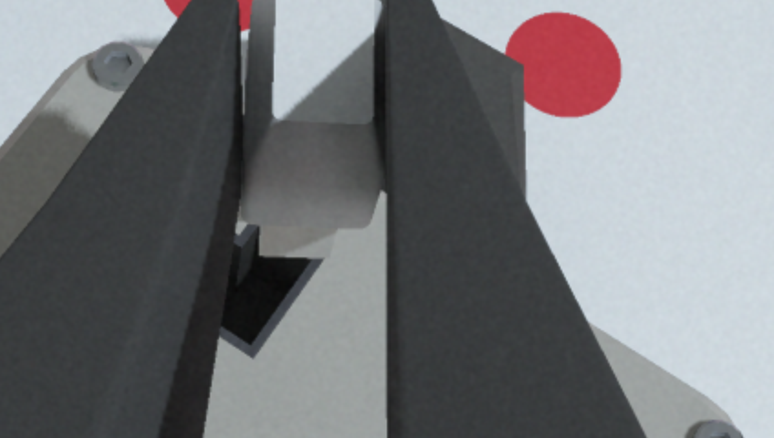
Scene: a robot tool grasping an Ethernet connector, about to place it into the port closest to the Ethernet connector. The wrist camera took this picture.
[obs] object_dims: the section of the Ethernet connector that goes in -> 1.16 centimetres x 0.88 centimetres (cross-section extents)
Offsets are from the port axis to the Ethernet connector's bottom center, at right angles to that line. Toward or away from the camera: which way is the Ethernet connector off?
Toward the camera

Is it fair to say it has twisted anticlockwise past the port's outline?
Yes

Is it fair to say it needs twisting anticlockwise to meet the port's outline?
No

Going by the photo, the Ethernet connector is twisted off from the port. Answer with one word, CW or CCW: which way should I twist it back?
CW

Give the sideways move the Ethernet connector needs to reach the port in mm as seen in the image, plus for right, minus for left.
-2.5 mm

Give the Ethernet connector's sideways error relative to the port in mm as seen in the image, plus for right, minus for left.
+2.5 mm

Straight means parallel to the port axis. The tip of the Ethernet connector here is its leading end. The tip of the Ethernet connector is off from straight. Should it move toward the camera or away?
toward

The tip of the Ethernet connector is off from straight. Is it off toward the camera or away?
away

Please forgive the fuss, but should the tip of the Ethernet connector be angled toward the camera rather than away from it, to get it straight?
Yes
